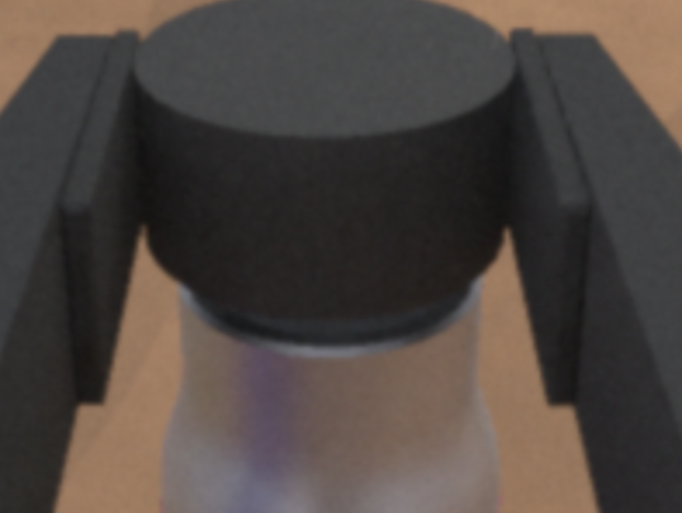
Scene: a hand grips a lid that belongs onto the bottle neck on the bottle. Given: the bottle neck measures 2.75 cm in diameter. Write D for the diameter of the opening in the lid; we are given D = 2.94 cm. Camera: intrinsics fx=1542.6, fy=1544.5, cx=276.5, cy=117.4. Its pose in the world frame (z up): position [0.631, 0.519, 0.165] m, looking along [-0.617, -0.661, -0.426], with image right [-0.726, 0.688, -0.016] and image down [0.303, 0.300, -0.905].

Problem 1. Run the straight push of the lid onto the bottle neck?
No. Move the lid 1.6 mm toward the camera. Then guide it straight on.
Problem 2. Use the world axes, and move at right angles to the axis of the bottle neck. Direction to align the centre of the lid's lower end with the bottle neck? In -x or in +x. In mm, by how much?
+x, 0.8 mm
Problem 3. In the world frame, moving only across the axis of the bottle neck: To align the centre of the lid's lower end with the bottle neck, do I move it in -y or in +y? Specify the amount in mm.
+y, 1.4 mm
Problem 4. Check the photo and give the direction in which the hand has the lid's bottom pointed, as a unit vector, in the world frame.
[0.00, 0.00, -1.00]
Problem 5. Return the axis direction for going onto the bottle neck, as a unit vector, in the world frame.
[0.00, 0.00, -1.00]
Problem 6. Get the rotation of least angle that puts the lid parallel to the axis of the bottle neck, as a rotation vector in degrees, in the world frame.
[0, 0, 0]
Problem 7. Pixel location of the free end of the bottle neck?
x=329, y=266
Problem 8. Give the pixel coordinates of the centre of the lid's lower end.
x=324, y=225
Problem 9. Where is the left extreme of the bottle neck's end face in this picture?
x=183, y=265
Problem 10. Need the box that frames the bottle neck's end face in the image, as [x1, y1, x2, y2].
[184, 197, 476, 347]
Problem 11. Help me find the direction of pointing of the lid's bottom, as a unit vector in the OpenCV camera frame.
[0.02, 0.90, 0.43]
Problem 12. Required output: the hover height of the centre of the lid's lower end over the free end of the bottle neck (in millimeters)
3.3 mm
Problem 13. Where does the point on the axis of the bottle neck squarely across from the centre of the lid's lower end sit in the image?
x=329, y=234
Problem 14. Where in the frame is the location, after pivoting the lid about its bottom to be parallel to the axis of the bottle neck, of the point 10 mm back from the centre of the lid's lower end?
x=323, y=125
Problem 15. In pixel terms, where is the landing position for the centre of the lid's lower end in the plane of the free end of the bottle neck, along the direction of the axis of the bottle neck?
x=324, y=257
